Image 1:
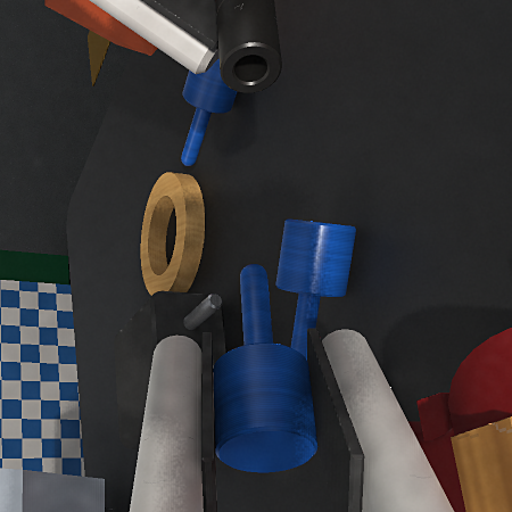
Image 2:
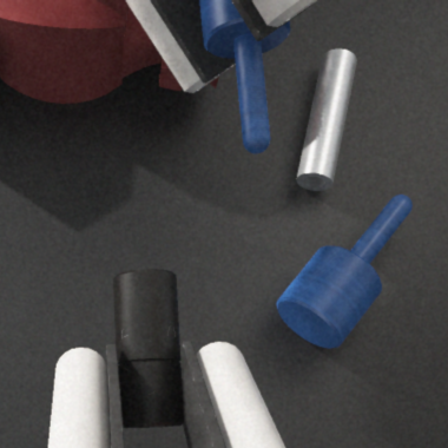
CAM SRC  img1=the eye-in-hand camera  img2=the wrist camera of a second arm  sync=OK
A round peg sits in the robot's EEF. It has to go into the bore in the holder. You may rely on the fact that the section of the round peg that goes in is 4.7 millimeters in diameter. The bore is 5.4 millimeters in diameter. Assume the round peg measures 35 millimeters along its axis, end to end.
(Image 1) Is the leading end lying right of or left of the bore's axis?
left
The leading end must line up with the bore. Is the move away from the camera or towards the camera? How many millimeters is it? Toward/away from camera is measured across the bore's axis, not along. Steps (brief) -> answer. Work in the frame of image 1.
Image 1: leading end at (252, 267), bore at (251, 70)
Image 2: leading end at (257, 152), bore at (144, 275)
Let g be the gap along the axis, d the offset away from image 1's camera, and s the offset to the right in image 1
s ≈ -2.4 mm
In image 1 it looks 32.1 mm out along the axis: 0.64 g + 0.77 d + 0.01 s = 32.1
In image 2 it looks 20.0 mm out along the axis: 0.98 g - 0.11 d - 0.17 s = 20.0
Solving: g = 22.6 mm, d = 23.0 mm
So: towards, 23.0 mm
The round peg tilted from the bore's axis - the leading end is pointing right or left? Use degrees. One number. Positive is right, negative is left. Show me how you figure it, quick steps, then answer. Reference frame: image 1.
Leading end at (252, 267)
30 mm back along its center line: (264, 420)
If it were straight, that would be at (265, 424)
The difference has a component of 0.6 px left
At about 6.63 px/mm, that's 0.6 / 6.63 = 0.1 mm
Its rear end leans asin(0.1 / 30) = 0° that way
So: 0
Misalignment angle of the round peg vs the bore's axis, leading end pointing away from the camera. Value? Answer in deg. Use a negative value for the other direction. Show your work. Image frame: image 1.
If it were straight, the round peg would be seen about 53° from end-on
It's seen about 51° from end-on
Its rear end leans 53 - 51 = 2° towards the camera, so its leading end points away from the camera
So: +2
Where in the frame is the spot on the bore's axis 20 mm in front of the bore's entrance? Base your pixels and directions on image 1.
(259, 159)
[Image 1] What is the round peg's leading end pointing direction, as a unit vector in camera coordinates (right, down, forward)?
[0.02, -0.83, 0.56]
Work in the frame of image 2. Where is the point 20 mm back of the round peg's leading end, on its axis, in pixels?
(247, 42)
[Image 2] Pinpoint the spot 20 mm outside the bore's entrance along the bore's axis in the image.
(138, 154)
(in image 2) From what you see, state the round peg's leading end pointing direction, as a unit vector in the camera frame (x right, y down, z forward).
[0.07, 0.99, -0.09]
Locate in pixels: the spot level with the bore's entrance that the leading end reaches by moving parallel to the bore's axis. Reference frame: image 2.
(266, 281)
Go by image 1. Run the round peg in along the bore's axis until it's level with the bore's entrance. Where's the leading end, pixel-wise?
(245, 170)
